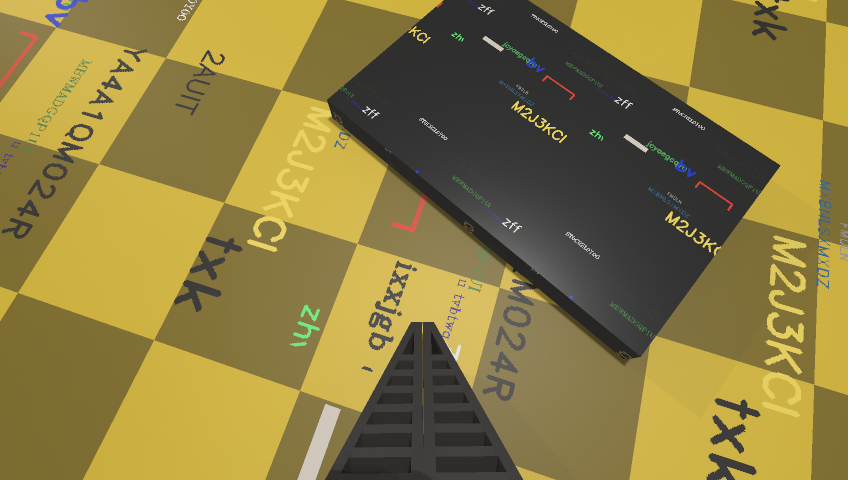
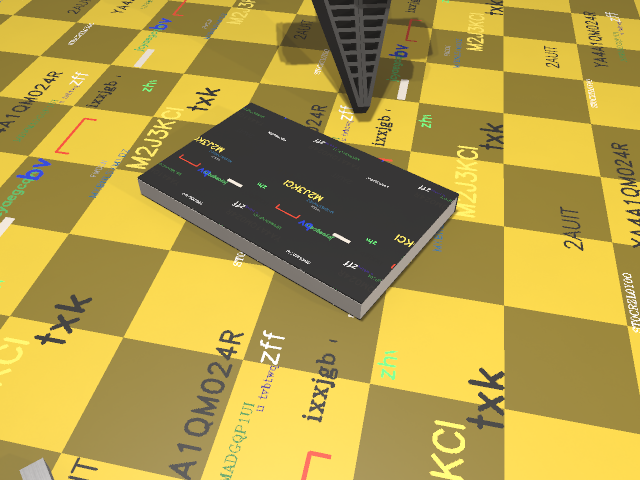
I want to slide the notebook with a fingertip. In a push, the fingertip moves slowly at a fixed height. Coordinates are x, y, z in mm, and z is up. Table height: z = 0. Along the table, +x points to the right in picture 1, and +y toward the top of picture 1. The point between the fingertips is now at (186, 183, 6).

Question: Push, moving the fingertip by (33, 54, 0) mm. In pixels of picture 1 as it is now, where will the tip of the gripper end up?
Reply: (511, 193)

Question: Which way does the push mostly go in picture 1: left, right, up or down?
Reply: up

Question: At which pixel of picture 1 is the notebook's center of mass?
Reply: (543, 140)

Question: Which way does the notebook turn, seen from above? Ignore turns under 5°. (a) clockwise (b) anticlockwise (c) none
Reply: c
